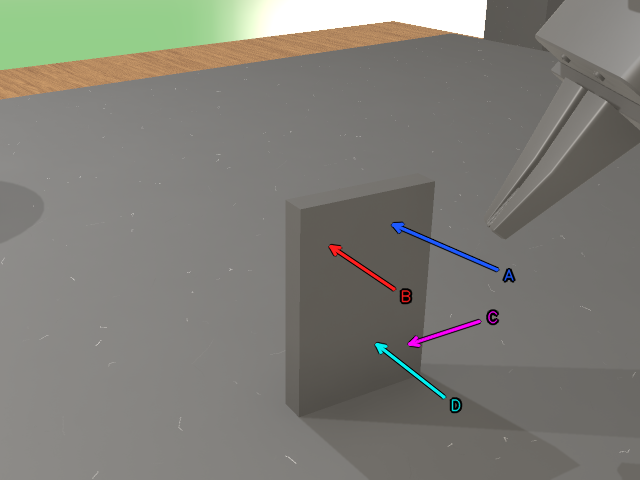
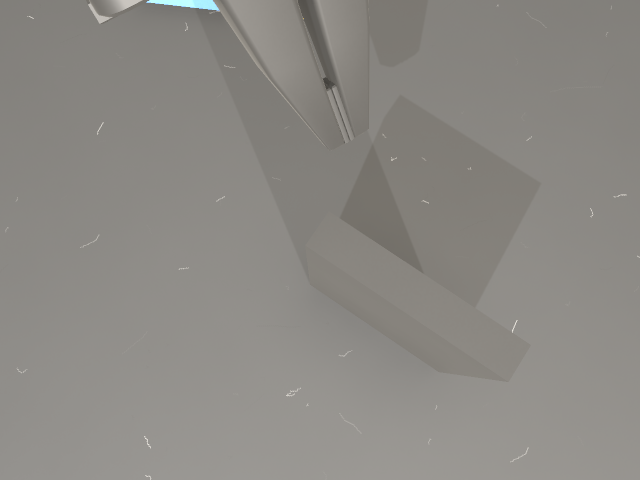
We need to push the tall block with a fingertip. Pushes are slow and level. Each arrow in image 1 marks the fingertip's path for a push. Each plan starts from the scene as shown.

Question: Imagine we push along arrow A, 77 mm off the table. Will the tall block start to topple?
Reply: Yes.

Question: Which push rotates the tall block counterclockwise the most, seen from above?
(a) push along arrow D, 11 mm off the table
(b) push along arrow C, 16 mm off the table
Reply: (a)

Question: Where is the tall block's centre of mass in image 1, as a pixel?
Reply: (358, 294)
